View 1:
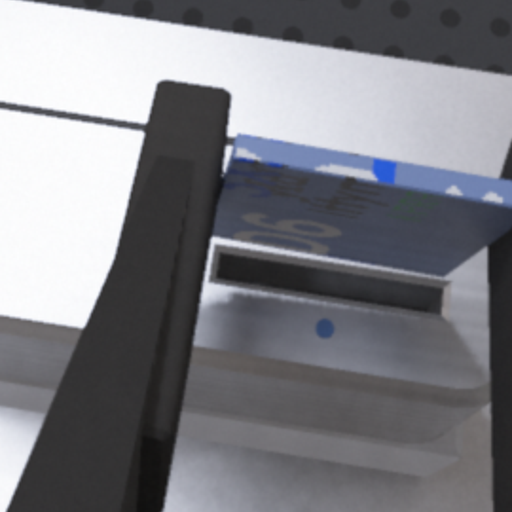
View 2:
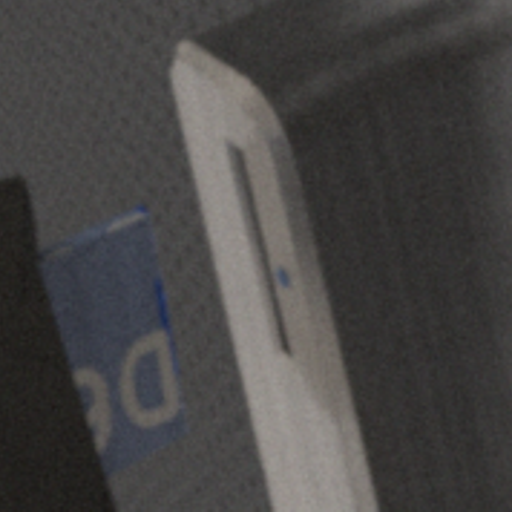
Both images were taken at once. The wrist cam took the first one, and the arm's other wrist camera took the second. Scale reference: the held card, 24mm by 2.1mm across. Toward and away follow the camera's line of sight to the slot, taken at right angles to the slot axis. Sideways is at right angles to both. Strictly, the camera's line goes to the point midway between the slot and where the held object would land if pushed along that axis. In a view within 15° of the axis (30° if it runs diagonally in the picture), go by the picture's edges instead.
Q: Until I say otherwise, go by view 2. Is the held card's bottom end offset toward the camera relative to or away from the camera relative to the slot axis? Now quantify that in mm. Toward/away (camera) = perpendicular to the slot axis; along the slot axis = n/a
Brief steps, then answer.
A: View 2: leading end at (165, 317), slot at (259, 255)
View 1: leading end at (326, 246), slot at (330, 282)
Let g be the gap along the axis, d the offset away from view 2's camera, and s the offset downward in view 2
s ≈ 0.9 mm
In view 2 it looks 12.4 mm out along the axis: 0.93 g + 0.36 d = 12.4
In view 1 it looks -1.7 mm across the axis (right is positive): -0.78 d - 0.62 s = -1.7
Solving: g = 12.8 mm, d = 1.5 mm
So: Away, 1.5 mm

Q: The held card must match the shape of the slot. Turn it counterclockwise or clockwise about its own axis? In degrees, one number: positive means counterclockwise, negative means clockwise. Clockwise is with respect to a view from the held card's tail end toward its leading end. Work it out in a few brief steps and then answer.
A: Across its leading end, its midline runs from (146, 208) to (184, 427)
Matched to the slot, that would run from (146, 208) to (184, 427)
So it's rolled about 0°
So: 0

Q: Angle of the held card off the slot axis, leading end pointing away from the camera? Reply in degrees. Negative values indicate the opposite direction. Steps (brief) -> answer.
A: If it were straight, the held card would be seen about 73° from end-on
It's seen about 69° from end-on
Its tail end leans 73 - 69 = 4° toward the camera, so its leading end points away from the camera
So: 4
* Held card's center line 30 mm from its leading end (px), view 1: (381, 177)
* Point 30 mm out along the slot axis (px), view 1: (359, 209)
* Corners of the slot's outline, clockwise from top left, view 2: (227, 144), (241, 154), (292, 368), (277, 354)
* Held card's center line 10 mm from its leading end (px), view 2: (86, 356)
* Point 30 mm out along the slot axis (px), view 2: (23, 382)
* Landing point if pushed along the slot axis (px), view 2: (259, 265)
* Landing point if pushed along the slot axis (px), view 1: (316, 274)

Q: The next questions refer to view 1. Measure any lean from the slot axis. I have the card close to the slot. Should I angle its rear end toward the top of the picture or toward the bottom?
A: Top

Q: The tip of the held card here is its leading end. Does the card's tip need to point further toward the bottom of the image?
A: Yes
